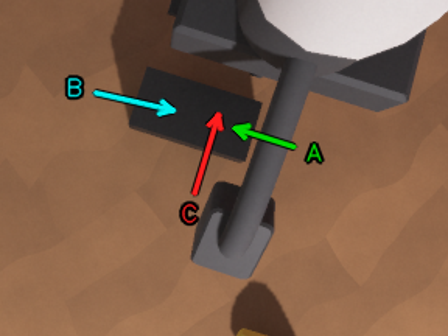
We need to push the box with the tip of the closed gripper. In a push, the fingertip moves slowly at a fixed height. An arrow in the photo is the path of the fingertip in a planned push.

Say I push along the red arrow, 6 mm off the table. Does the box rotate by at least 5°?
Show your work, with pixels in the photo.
The push goes from (194, 193) to (218, 115).
In the photo, it goes mostly up.
The center of mass is at (194, 115).
The push's line passes right of the center of mass.
Pushing up, right of the center of mass, turns it counterclockwise.
Answer: Yes.
